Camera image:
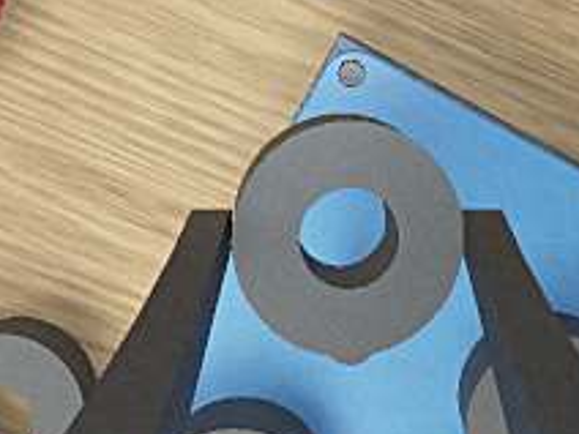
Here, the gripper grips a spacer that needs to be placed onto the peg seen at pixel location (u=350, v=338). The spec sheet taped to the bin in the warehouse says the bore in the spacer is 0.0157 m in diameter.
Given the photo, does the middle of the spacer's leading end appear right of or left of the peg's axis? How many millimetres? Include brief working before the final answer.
Leading end at (340, 219), peg at (350, 338)
Gap along the axis ≈ 9.5 mm
Pushed straight on, it lands at (340, 206)
Its miss has a component of 10.0 px left
Scale that way ≈ 5.49 px/mm
Offset = 10.0 / 5.49 = 1.8 mm
Answer: 1.8 mm left
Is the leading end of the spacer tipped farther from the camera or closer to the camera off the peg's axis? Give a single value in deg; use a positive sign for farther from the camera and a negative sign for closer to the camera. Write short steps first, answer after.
If it were straight, the spacer would be seen about 14° from end-on
It's seen about 12° from end-on
Its rear end leans 14 - 12 = 2° closer to the camera, so its leading end points farther from the camera
Answer: 2
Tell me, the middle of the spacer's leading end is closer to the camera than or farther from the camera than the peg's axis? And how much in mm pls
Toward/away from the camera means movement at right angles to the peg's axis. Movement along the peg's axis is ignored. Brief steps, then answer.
Leading end at (340, 219), peg at (350, 338)
Gap along the axis ≈ 9.5 mm
Pushed straight on, it lands at (340, 206)
Its miss has a component of 132.4 px closer to the camera
Scale that way ≈ 5.47 px/mm
Offset = 132.4 / 5.47 = 24.2 mm
Answer: 24.2 mm closer
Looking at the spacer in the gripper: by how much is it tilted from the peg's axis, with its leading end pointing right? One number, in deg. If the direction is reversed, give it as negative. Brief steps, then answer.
Leading end at (340, 219)
10 mm back along its center line: (346, 232)
If it were straight, that would be at (340, 235)
The difference has a component of 6.2 px right
At about 6.2 px/mm, that's 6.2 / 6.2 = 1.0 mm
Its rear end leans asin(1.0 / 10) = 6° that way, so its leading end points left
Answer: -6
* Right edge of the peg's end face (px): (377, 339)
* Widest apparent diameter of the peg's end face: 54 px
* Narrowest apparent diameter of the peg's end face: 53 px
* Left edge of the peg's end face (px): (323, 338)
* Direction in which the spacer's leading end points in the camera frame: [-0.10, 0.04, 0.99]
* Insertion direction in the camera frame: [0.00, -0.01, 1.00]
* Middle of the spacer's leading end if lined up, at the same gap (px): (350, 360)
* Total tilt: 7°
